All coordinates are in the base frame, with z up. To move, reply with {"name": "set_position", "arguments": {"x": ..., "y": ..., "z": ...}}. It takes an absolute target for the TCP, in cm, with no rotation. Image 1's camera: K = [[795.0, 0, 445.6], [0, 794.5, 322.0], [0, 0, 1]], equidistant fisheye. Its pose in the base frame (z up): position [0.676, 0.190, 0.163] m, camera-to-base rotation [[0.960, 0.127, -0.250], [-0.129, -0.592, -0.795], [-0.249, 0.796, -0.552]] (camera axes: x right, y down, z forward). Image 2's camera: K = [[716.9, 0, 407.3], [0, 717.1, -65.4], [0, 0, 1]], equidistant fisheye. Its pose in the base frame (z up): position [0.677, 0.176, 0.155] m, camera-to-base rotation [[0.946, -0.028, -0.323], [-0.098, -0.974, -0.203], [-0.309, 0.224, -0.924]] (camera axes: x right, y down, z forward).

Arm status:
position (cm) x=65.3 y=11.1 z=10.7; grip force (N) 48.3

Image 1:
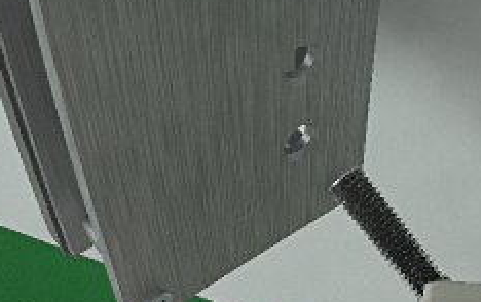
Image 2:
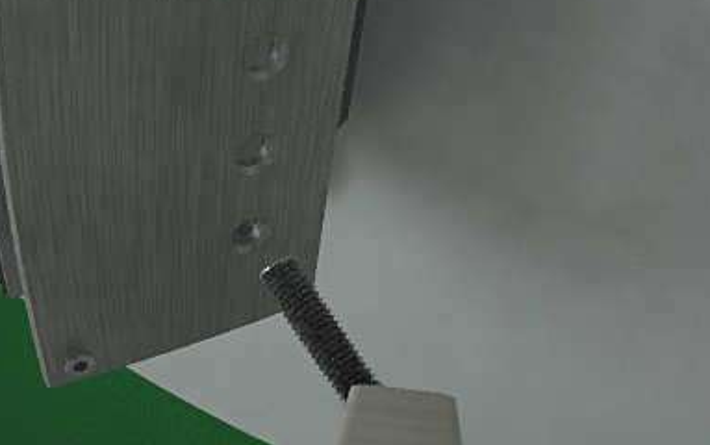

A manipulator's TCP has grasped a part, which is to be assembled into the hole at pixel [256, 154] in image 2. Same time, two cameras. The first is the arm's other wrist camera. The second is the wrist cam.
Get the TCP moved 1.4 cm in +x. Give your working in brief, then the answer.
Now at x=65.3 y=11.1 z=10.7
Move by x=1.4 y=0.0 z=0.0
x: 65.3 + 1.4 = 66.7
y: 11.1 + 0.0 = 11.1
z: 10.7 + 0.0 = 10.7
So: {"name": "set_position", "arguments": {"x": 66.7, "y": 11.1, "z": 10.7}}

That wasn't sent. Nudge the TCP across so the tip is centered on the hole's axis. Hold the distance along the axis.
{"name": "set_position", "arguments": {"x": 65.8, "y": 10.9, "z": 9.9}}
